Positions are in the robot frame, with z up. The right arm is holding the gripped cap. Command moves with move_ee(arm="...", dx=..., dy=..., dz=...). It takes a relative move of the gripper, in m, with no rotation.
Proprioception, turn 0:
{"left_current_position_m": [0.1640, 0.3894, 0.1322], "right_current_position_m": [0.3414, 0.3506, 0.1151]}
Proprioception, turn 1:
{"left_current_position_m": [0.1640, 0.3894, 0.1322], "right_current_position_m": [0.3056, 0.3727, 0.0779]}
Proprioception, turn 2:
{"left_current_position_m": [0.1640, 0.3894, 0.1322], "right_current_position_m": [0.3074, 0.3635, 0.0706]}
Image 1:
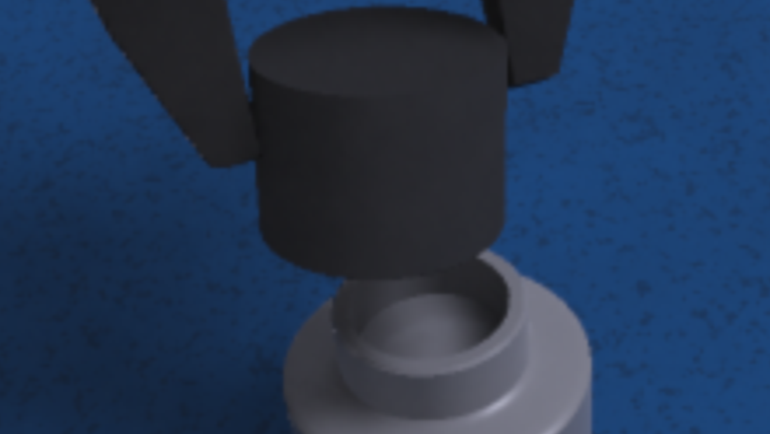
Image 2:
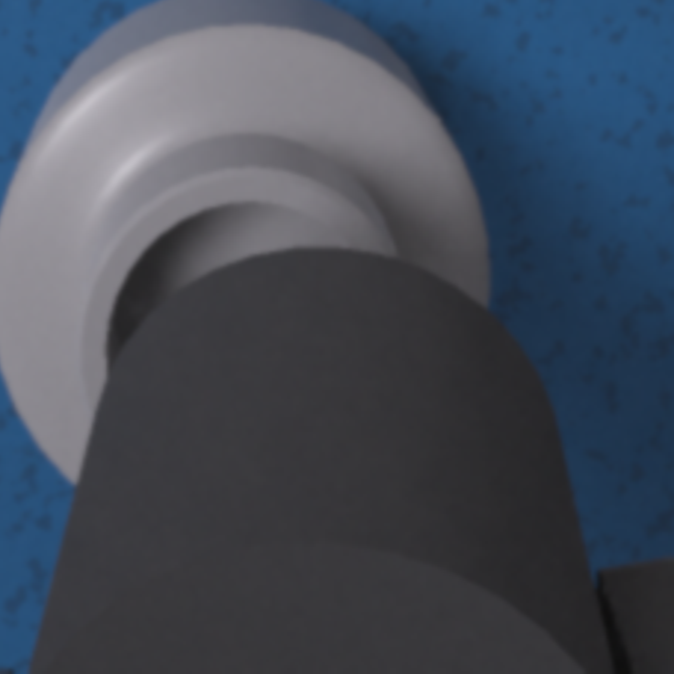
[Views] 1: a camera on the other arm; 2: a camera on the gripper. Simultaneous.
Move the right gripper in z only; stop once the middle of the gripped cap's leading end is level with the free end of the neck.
move_ee(arm="right", dx=0.0000, dy=0.0000, dz=-0.0180)
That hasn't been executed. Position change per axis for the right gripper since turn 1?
[0.0018, -0.0092, -0.0073]
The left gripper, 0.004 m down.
move_ee(arm="left", dx=0.0000, dy=0.0000, dz=-0.0040)
